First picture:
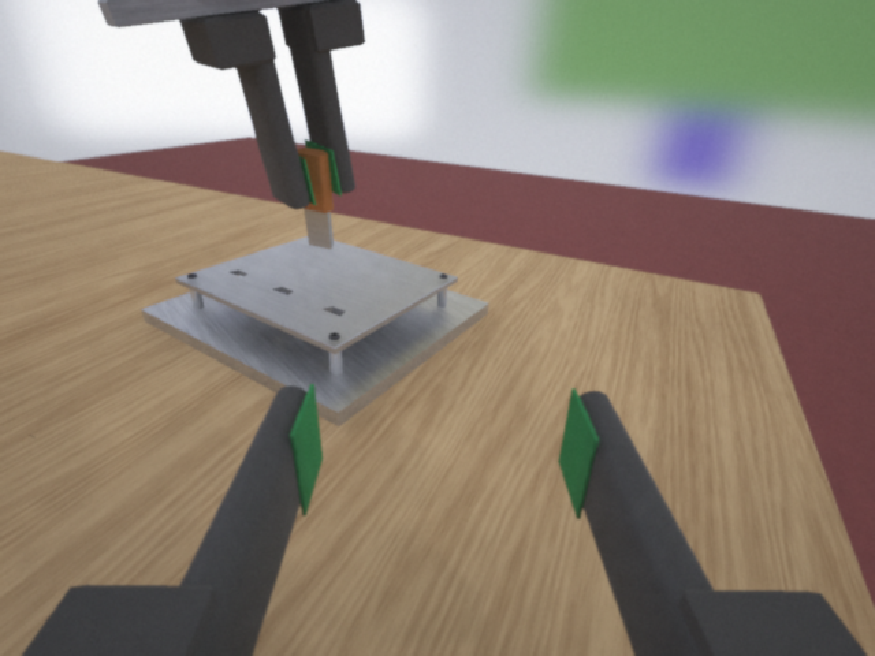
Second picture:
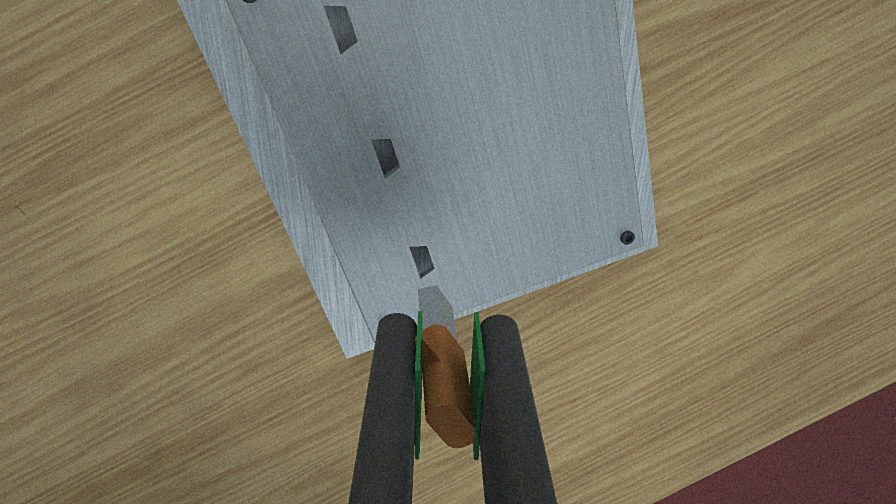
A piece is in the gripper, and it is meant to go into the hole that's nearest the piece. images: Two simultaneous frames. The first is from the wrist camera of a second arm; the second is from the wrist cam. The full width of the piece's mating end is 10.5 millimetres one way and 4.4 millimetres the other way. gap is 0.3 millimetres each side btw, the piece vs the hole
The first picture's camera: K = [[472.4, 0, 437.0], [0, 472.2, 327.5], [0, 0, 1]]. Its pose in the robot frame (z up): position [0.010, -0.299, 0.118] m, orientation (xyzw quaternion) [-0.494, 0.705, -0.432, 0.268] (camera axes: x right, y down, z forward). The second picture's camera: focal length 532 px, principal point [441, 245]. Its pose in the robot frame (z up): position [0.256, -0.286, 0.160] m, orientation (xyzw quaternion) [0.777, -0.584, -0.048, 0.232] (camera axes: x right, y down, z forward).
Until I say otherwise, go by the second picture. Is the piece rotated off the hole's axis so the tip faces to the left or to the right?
right
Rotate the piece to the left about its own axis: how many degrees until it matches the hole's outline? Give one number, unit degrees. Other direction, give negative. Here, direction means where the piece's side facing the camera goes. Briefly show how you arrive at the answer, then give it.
Across its tip, its midline runs from [429, 303] to [444, 295]
Matched to the hole, that would run from [428, 301] to [445, 297]
So it's rolled about 14° to the left
Answer: -14
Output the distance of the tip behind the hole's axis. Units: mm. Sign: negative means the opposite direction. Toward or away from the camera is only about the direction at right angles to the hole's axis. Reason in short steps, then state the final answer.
The second picture: tip at [436, 299], hole at [422, 260]
The first picture: tip at [323, 245], hole at [335, 310]
Let g be the gap along the axis, d the offset away from the second picture's camera, and s the offset to the right in the second picture
s ≈ -0.2 mm
In the second picture it looks 9.9 mm out along the axis: 0.47 g + 0.88 d = 9.9
In the first picture it looks 27.2 mm out along the axis: 0.89 g - 0.32 d + 0.32 s = 27.2
Solving: g = 29.1 mm, d = -4.3 mm
Answer: -4.3
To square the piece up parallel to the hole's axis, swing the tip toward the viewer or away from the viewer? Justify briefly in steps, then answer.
Tip at [436, 299]
30 mm back along its center line: [448, 394]
If it were straight, that would be at [466, 379]
The difference has a component of 9.1 px away from the viewer
At about 4.04 px/mm, that's 9.1 / 4.04 = 2.3 mm
Its tail end leans asin(2.3 / 30) = 4° that way, so its tip points toward the viewer
Answer: away
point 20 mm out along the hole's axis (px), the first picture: [332, 267]
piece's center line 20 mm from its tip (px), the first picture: [317, 198]
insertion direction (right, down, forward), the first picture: [-0.05, 0.87, 0.48]
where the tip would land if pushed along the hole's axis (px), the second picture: [417, 248]
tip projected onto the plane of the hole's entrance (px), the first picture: [327, 308]
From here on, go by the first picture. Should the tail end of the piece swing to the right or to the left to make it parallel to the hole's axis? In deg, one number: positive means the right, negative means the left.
3
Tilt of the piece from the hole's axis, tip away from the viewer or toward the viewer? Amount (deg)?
9 deg away
